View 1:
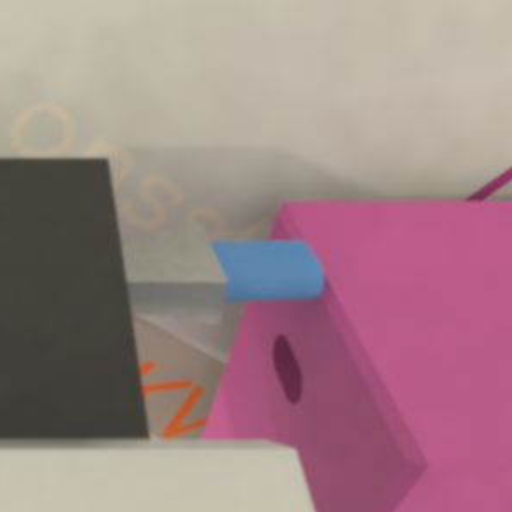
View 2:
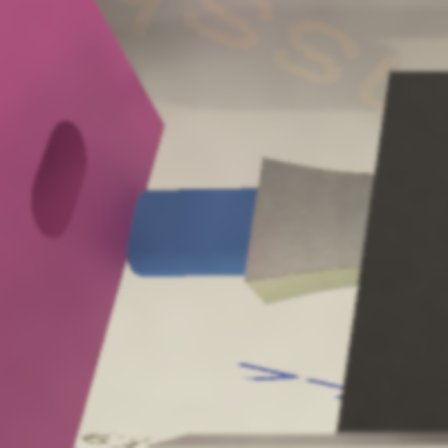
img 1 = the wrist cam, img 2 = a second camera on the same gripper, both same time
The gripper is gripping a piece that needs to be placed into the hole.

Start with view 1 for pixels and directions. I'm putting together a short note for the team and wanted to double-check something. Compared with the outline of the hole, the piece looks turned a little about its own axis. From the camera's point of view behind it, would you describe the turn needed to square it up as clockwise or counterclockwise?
Clockwise
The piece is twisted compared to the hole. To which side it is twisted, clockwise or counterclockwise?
Counterclockwise
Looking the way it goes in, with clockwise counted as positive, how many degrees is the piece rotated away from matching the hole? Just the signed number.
-6.7
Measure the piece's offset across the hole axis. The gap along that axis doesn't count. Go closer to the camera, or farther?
Farther.
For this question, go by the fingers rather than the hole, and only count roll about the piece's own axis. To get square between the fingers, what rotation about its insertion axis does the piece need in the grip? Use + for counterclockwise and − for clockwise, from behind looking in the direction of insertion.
-15.1°
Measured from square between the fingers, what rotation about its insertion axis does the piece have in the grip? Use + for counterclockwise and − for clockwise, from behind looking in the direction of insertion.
15.1°
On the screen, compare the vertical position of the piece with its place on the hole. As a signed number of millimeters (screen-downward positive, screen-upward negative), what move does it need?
+11.3 mm
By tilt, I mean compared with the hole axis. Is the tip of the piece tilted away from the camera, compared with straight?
No
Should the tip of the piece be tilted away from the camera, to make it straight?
Yes
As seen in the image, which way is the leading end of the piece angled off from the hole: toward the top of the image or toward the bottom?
top
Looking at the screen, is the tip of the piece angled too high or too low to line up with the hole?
Too high
